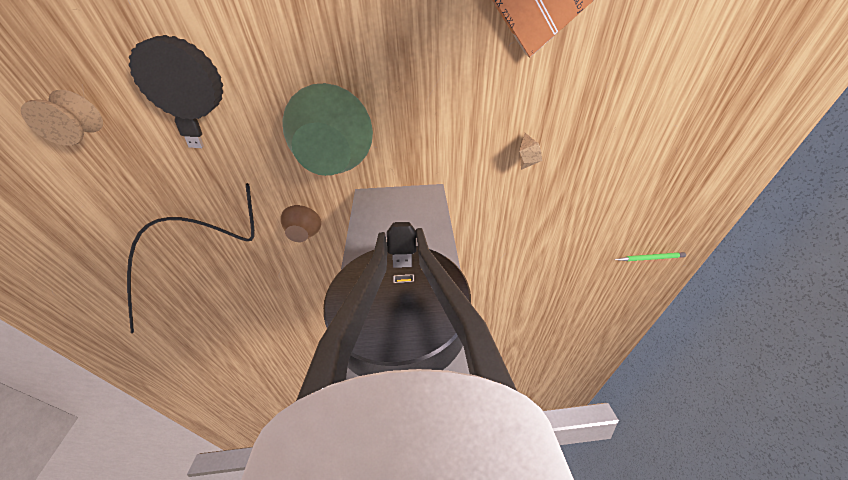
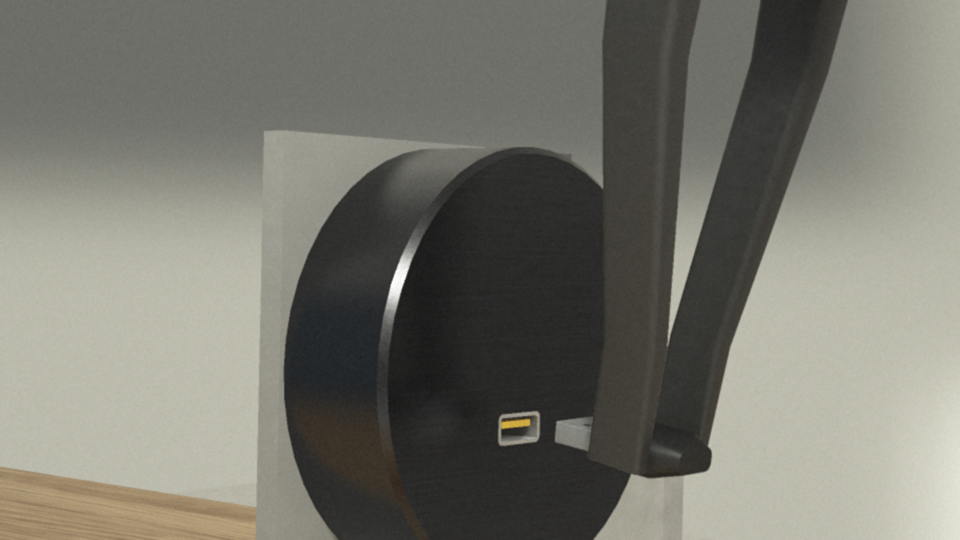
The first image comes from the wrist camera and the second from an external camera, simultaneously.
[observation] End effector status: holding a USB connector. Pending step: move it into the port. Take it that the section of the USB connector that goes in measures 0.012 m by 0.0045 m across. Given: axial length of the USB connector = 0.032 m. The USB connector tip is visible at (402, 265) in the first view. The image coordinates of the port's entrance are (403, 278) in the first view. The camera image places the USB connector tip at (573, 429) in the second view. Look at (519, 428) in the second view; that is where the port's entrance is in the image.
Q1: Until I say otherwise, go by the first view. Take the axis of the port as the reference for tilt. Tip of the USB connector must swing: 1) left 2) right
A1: 2

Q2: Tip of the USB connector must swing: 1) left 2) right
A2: 2

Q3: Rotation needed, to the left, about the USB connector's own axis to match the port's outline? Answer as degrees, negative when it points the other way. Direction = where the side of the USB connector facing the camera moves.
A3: 1.7

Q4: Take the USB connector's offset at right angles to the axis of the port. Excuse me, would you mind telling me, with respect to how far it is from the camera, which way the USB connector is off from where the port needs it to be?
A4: Too near the camera

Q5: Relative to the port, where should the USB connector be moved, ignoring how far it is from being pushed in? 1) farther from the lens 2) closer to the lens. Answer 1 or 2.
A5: 1

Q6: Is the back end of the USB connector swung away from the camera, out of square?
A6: Yes

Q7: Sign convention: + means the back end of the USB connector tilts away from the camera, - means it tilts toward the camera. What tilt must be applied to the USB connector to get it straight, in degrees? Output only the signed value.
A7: -6.3
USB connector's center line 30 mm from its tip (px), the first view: (401, 226)
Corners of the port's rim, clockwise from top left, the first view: (394, 276), (412, 275), (413, 280), (394, 282)
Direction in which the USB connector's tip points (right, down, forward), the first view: [-0.02, 0.81, 0.59]
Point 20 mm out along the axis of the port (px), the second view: (594, 436)
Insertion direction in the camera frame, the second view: [-0.77, -0.03, 0.64]
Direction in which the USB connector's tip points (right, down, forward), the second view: [-0.73, -0.14, 0.67]
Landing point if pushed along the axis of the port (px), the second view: (518, 423)
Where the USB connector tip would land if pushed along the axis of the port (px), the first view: (403, 279)

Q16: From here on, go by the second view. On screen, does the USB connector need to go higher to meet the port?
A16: No

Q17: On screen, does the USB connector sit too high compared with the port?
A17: Yes
